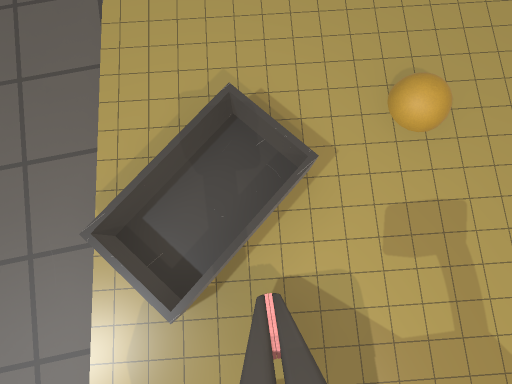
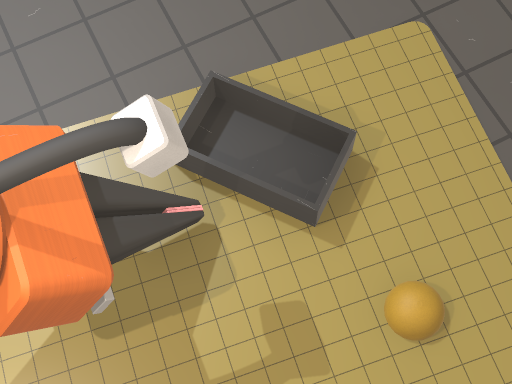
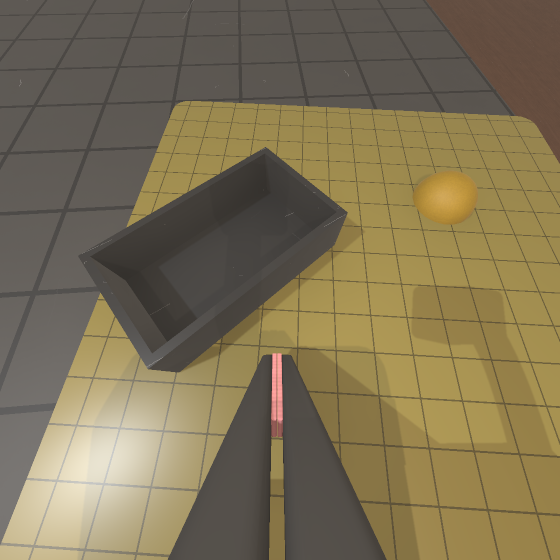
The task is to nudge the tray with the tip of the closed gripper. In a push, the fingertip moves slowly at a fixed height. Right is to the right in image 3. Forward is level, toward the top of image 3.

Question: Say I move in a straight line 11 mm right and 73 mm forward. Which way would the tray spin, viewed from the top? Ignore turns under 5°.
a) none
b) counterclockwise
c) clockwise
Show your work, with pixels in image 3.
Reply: The push goes from (277, 361) to (297, 224).
In image 3, it goes mostly up.
The center of mass is at (227, 253). Projected to the push's height, it's at (225, 248).
The push's line passes right of the center of mass.
Pushing up, right of the center of mass, turns it counterclockwise.
Answer: b

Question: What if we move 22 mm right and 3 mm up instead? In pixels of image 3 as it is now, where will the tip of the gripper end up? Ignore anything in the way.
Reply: (329, 360)
